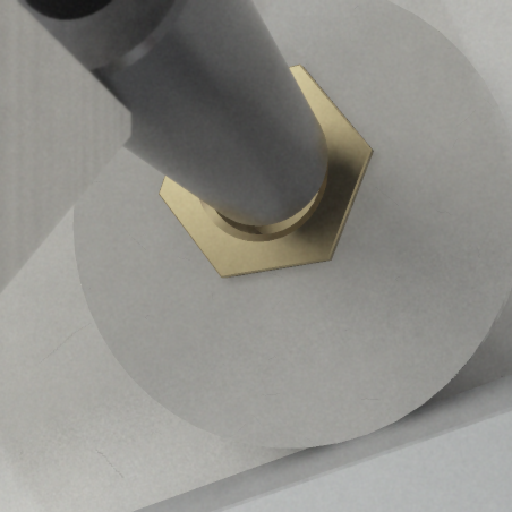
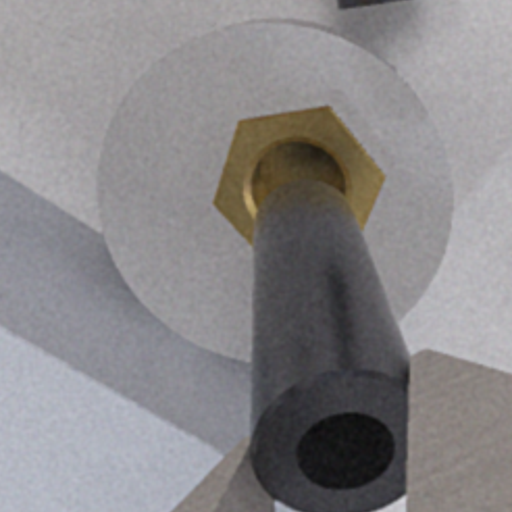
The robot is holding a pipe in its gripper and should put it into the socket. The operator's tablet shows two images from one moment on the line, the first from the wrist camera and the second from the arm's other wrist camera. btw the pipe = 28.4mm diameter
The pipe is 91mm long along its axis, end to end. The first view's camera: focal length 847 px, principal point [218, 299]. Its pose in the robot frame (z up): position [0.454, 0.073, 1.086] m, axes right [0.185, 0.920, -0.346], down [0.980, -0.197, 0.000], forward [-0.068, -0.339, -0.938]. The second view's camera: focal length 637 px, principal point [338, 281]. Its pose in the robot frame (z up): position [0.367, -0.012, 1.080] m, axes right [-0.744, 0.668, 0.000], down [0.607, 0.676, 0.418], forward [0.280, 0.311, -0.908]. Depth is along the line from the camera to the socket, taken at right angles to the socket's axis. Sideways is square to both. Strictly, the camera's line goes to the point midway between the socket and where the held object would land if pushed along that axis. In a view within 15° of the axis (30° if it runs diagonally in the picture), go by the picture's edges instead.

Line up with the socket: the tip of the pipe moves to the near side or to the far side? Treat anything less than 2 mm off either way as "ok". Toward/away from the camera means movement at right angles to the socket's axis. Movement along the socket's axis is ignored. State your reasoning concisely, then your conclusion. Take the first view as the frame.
The first view: tip at [261, 159], socket at [259, 172]
The second view: tip at [305, 229], socket at [298, 191]
Let g be the gap along the axis, d the offset away from the first view's camera, and s the offset downward in the first view
s ≈ -2.7 mm
In the first view it looks 0.9 mm out along the axis: 0.33 g + 0.94 d + 0.02 s = 0.9
In the second view it looks 9.7 mm out along the axis: 0.29 g - 0.92 d + 0.25 s = 9.7
Solving: g = 18.4 mm, d = -5.5 mm
Answer: far side

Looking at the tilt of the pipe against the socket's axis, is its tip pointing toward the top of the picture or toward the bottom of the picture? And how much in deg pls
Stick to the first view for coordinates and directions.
6° down

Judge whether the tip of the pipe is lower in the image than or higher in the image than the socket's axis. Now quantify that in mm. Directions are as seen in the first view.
2.7 mm higher

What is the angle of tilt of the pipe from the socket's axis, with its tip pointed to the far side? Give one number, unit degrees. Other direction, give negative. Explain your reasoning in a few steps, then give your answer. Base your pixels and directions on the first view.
If it were straight, the pipe would be seen about 20° from end-on
It's seen about 19° from end-on
Its rear end leans 20 - 19 = 1° to the near side, so its tip points to the far side
Answer: +1
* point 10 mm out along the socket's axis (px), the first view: [246, 166]
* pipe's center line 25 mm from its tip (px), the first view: [230, 126]
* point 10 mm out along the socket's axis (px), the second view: [295, 201]
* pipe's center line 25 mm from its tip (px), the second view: [312, 267]
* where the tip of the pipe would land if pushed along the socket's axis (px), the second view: [308, 208]
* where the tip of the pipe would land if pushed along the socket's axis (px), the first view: [284, 171]

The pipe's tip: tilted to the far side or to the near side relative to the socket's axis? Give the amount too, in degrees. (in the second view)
0°

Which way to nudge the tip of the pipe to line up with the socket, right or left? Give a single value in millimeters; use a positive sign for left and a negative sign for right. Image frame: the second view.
+3.9

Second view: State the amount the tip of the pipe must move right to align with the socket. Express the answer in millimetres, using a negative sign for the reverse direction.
-3.9
